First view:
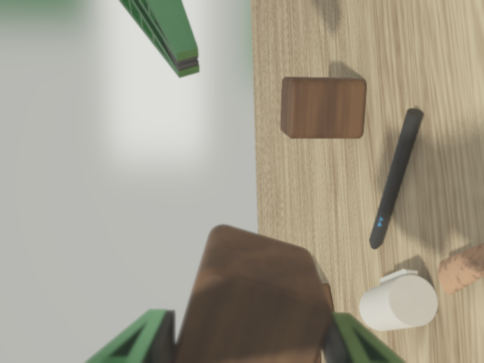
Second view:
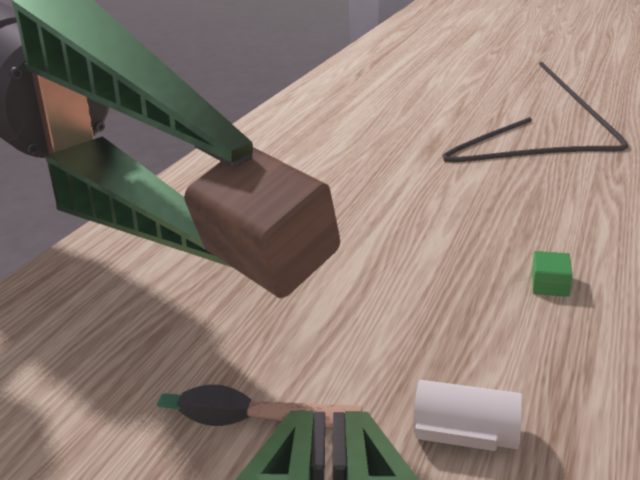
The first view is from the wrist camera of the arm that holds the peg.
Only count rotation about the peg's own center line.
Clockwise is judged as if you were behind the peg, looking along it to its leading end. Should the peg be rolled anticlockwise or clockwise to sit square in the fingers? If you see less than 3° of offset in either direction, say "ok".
anticlockwise
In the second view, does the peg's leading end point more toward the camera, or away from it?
toward
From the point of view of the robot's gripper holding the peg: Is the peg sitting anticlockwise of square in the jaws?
no
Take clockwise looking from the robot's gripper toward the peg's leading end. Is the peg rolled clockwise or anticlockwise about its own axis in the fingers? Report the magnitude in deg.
clockwise, 16.2°
